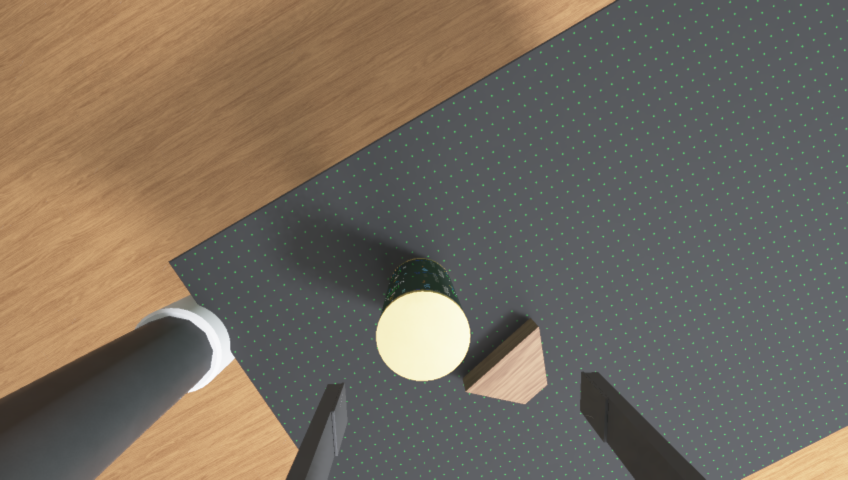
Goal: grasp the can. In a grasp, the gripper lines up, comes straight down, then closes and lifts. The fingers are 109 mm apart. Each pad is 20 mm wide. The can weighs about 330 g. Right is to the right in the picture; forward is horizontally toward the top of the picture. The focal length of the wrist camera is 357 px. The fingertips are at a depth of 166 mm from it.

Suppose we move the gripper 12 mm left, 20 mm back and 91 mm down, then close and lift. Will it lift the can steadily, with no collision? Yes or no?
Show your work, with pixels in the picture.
Open fingertips: (354, 353) and (504, 346)
Their height above the table: 117 mm
Way in: clear.
The fingers overlap it by 5 mm from their tips.
Width at the pads: 65 mm
Once gripped, the pads press on it about 5° from head-on.
Weight: about 330 g
Center of mass: (421, 308), 12 mm horizontally from the middle of where it's gripped
The pads can hold that.
Answer: Yes
